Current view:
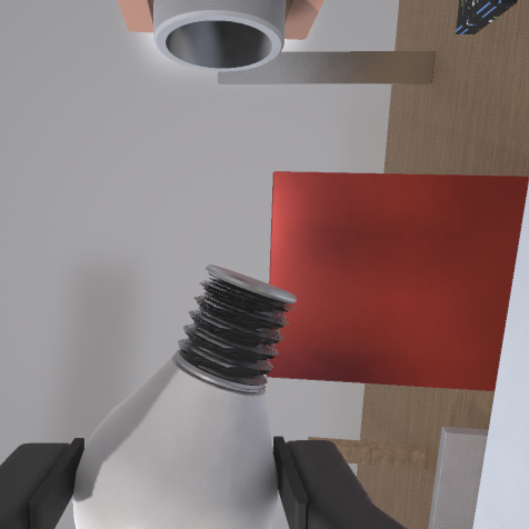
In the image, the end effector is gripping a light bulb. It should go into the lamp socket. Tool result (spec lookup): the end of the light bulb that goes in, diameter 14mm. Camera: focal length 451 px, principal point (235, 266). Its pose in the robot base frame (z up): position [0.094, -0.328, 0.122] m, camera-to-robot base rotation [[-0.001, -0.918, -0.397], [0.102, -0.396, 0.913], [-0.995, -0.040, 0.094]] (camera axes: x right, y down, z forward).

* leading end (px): (252, 279)

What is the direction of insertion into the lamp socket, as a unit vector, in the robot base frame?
[0.93, 0.36, 0.02]
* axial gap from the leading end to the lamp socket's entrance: 31.7 mm

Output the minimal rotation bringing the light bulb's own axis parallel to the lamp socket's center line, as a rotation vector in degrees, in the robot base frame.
[7, -17, -2]
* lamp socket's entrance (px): (219, 47)
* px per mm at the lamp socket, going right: 7.4
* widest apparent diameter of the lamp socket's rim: 107 px
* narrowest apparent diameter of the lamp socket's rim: 48 px

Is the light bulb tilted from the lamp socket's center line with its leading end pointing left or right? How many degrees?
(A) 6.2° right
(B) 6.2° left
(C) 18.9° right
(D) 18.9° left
C

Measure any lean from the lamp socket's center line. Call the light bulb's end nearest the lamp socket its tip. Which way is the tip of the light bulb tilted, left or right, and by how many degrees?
Right, 18.9 degrees
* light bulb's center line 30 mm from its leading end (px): (180, 477)
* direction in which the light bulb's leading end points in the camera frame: [0.34, -0.94, -0.03]

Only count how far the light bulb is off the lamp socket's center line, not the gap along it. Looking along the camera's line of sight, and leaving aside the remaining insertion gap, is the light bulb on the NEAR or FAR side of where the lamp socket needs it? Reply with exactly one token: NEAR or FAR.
FAR

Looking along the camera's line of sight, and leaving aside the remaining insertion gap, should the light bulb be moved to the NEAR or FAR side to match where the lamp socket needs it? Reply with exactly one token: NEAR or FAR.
NEAR

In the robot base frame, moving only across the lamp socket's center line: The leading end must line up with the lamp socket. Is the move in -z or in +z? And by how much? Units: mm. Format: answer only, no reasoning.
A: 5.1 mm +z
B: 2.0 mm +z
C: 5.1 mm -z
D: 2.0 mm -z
A
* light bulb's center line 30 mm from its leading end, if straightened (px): (248, 489)

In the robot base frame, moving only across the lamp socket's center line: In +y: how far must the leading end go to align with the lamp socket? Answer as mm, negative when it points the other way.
-1.1
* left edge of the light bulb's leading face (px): (207, 263)
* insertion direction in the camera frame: [0.02, -1.00, -0.04]
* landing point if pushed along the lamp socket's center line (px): (256, 49)
